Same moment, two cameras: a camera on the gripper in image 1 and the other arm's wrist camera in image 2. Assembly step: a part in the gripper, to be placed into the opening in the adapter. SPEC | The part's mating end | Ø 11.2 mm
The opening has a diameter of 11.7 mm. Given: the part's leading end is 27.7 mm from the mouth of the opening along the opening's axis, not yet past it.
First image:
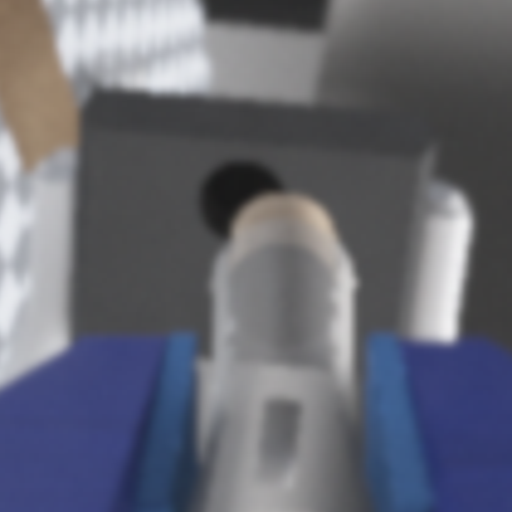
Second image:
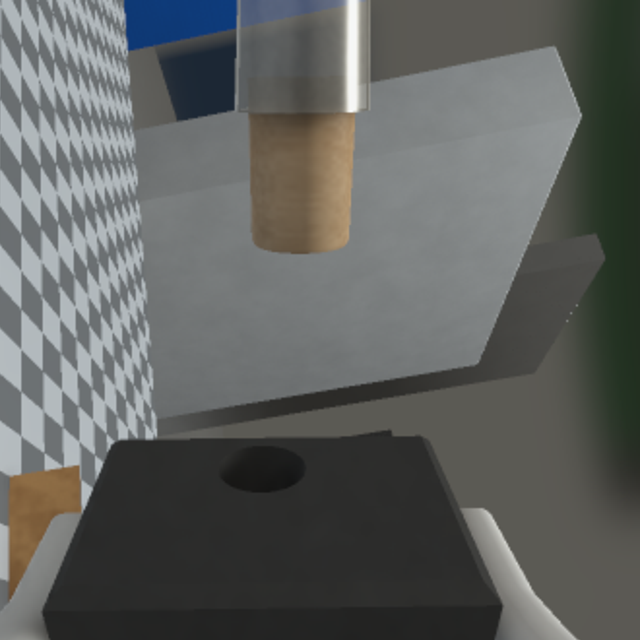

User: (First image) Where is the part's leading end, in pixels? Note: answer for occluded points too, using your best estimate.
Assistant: [282, 241]

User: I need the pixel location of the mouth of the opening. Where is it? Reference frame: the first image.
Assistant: [242, 202]

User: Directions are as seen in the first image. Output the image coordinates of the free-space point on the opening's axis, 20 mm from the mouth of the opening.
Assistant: [237, 253]

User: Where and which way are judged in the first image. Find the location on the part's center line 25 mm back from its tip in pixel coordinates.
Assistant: [282, 330]

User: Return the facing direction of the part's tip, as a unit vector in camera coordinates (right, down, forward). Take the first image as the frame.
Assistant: [0.00, -0.36, 0.93]

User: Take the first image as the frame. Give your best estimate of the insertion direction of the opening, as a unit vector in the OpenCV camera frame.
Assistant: [0.00, -0.36, 0.93]

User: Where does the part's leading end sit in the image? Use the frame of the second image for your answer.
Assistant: [300, 242]

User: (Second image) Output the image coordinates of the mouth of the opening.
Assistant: [262, 467]

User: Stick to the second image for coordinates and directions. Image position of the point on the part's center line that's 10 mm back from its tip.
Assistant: [301, 146]

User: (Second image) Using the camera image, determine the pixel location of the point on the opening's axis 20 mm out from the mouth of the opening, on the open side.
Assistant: [258, 321]

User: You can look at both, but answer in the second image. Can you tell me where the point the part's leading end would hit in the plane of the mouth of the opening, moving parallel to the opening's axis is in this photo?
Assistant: [297, 449]

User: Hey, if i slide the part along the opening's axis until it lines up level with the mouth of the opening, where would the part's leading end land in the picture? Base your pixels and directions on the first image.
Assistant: [282, 170]

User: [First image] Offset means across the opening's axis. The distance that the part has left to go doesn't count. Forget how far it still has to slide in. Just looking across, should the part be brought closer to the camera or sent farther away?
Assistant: farther away
